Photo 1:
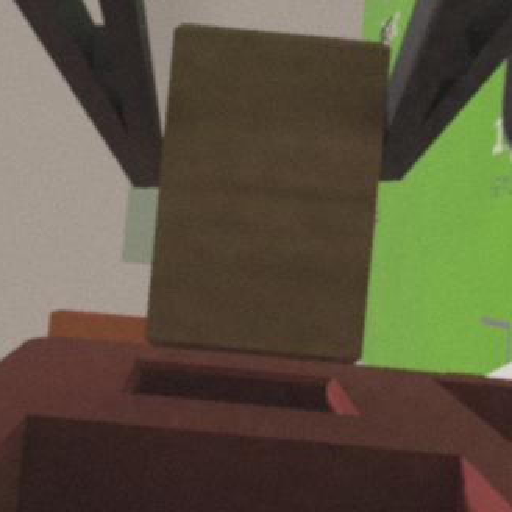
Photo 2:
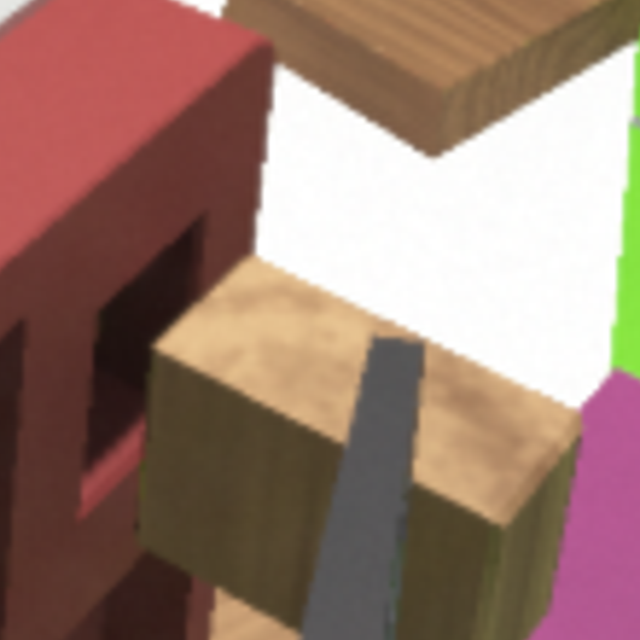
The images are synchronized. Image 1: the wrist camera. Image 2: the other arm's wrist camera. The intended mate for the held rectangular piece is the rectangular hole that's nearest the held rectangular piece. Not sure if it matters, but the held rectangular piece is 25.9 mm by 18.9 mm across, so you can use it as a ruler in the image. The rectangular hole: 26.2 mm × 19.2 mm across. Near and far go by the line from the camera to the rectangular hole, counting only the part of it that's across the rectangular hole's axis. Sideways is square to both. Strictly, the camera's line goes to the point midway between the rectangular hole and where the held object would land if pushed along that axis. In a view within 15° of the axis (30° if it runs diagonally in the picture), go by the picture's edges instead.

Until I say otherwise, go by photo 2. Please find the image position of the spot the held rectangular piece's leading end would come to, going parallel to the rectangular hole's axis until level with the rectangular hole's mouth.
[144, 371]
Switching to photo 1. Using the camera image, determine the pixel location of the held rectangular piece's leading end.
[249, 343]
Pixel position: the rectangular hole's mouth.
[237, 384]
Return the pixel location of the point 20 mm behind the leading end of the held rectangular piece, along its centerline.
[263, 189]
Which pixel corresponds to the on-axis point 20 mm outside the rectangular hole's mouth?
[251, 230]
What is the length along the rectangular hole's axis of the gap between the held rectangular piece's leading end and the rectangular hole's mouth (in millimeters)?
5.4
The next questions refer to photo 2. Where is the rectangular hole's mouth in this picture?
[143, 364]
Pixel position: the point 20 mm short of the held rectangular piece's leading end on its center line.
[357, 482]
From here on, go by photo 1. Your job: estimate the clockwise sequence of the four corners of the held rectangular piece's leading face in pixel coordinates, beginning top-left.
[160, 324], [331, 341], [351, 364], [152, 346]
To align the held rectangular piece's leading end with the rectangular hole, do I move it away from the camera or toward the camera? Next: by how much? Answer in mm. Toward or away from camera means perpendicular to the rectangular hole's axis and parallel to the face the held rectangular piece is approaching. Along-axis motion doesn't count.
0.2 mm toward
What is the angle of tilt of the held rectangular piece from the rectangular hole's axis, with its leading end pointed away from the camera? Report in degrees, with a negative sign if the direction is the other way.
0.0
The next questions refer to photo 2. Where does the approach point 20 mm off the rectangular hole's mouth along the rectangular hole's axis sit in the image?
[310, 450]
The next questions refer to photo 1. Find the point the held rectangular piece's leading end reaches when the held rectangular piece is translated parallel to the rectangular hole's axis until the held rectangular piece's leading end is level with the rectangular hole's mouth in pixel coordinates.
[245, 384]
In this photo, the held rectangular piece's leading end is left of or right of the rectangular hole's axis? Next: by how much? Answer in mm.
1.0 mm right
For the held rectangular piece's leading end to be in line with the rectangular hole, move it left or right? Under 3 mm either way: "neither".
neither
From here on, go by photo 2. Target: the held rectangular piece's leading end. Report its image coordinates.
[187, 394]
